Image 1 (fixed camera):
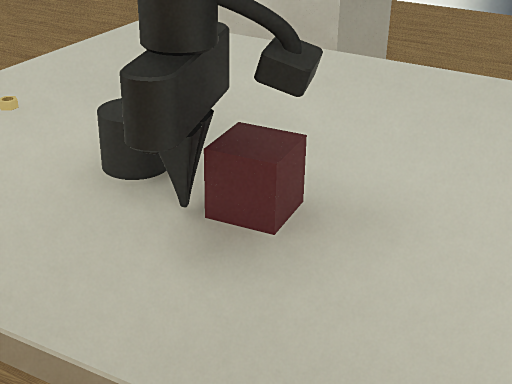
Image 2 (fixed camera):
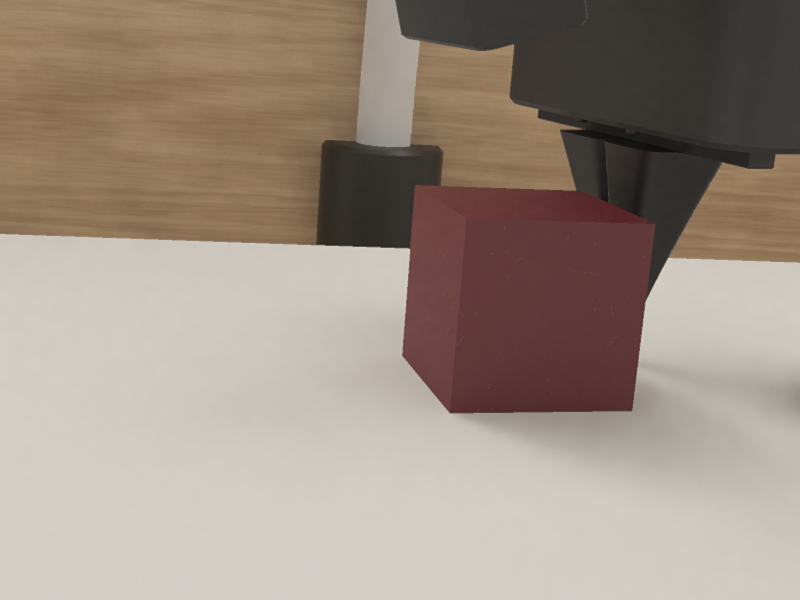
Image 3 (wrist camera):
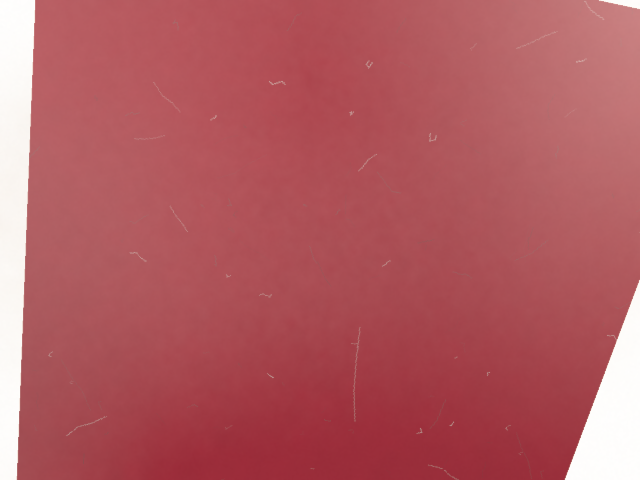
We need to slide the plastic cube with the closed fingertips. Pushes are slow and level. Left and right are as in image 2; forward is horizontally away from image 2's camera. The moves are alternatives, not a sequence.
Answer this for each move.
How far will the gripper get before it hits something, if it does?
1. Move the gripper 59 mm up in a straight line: All the way
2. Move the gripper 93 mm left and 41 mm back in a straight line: About 6 mm
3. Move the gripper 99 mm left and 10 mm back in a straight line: About 7 mm
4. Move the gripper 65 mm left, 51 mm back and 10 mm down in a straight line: About 6 mm
